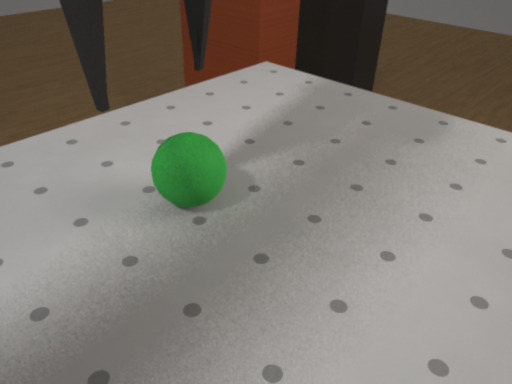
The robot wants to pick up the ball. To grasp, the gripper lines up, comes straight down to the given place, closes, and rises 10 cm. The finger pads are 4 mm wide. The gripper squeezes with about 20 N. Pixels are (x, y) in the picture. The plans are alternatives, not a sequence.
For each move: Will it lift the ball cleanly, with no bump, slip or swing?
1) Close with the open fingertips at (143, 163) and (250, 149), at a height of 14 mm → No.
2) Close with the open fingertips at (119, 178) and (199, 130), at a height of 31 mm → No.
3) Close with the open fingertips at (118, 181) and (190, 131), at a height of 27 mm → No.
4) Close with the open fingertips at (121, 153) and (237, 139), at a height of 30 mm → No.
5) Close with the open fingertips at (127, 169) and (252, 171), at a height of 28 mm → Yes.
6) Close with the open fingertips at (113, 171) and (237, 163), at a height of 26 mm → Yes.
